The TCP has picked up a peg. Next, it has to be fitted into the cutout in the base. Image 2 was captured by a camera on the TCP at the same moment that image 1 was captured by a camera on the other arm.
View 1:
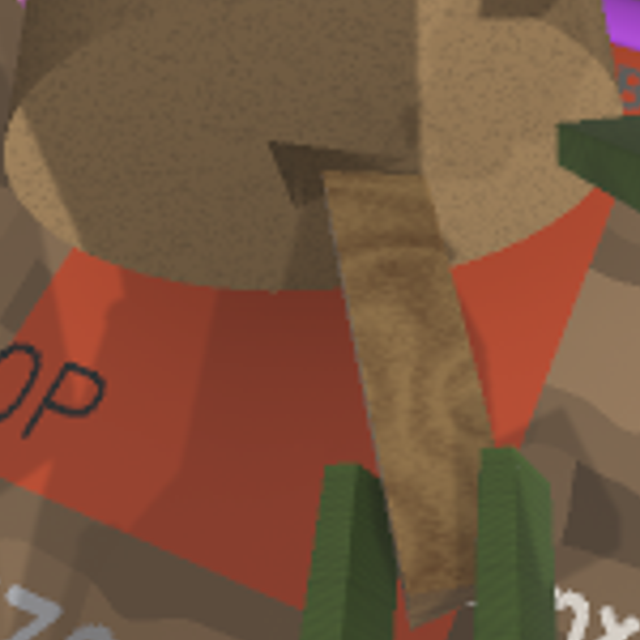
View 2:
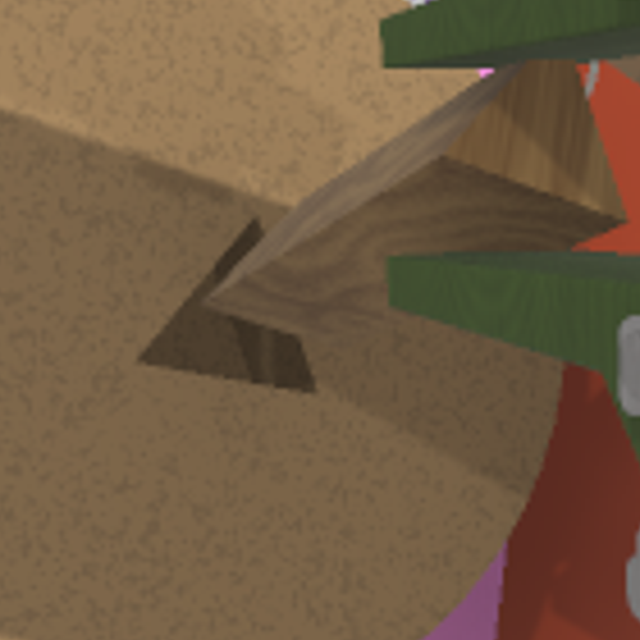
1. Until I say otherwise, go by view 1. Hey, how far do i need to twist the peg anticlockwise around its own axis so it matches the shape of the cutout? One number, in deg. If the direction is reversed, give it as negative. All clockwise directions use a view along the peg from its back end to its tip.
+5.9

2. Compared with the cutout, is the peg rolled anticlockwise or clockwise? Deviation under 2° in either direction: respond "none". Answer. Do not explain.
Clockwise

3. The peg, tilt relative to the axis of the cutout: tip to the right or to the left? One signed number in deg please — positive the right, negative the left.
-8.9

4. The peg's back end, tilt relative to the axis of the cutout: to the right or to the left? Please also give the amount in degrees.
8.9° right

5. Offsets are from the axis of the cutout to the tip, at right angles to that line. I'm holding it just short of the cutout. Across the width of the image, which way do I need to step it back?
To the left.

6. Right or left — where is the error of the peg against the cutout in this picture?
Right

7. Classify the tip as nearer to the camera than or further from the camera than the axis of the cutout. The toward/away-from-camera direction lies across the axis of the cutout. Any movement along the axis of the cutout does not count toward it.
Further

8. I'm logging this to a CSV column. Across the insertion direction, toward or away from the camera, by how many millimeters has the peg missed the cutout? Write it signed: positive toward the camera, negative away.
-3

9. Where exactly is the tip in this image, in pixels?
[360, 191]

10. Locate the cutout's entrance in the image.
[323, 170]

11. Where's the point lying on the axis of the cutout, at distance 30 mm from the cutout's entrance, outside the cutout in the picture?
[327, 348]

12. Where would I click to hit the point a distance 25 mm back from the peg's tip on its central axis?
[391, 333]

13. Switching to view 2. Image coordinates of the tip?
[281, 284]

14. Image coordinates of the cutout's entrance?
[238, 323]

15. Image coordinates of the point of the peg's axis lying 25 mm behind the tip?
[366, 236]

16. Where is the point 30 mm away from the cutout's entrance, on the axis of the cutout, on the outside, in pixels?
[329, 310]

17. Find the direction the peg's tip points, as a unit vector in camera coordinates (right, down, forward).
[-0.45, 0.29, 0.85]

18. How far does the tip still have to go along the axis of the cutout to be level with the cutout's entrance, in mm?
3 mm

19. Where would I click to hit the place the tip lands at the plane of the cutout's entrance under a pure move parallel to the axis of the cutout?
[273, 286]

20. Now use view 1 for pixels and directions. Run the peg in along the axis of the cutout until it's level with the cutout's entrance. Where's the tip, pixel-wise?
[359, 176]

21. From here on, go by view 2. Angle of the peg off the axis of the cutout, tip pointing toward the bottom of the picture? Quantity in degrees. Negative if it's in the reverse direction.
+8.3
